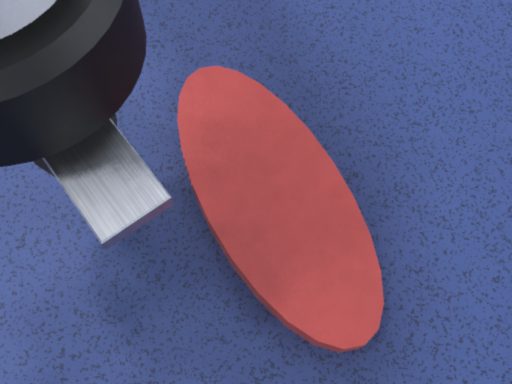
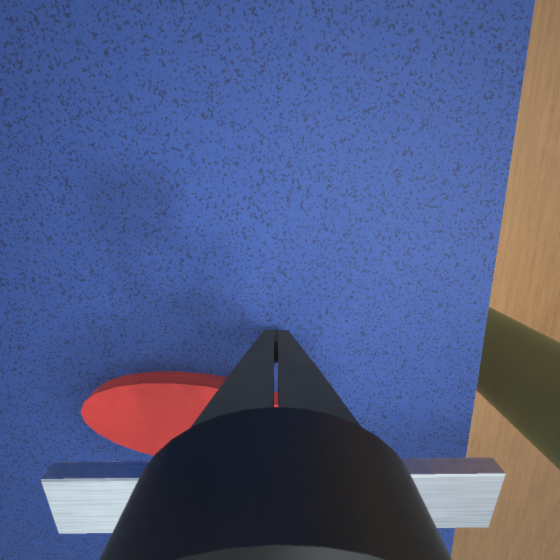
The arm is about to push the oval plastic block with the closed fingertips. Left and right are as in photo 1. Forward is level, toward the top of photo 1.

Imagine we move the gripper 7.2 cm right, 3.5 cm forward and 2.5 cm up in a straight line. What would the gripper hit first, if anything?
Nothing
